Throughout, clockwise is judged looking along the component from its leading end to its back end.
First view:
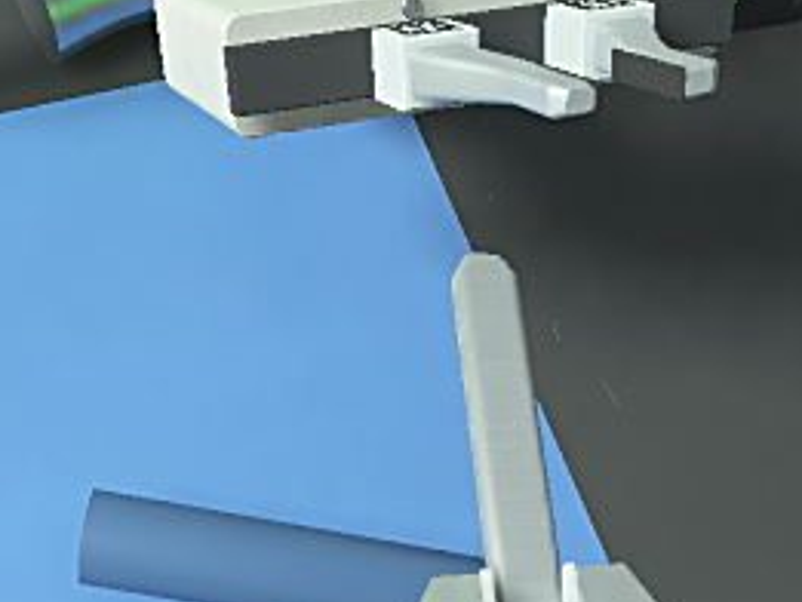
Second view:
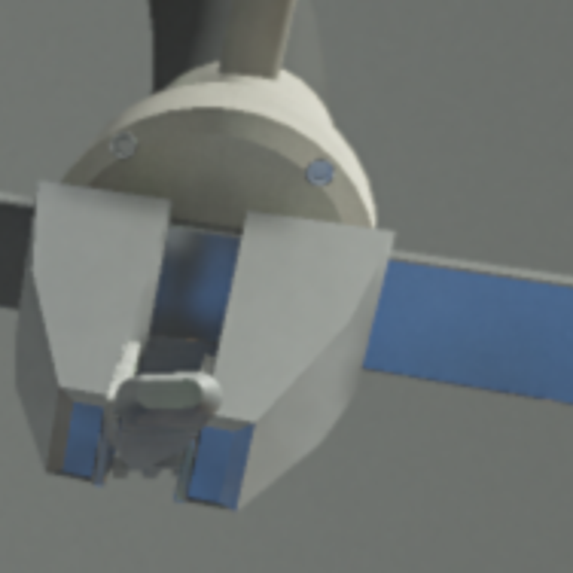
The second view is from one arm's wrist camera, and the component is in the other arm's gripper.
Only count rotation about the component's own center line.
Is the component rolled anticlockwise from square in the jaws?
yes
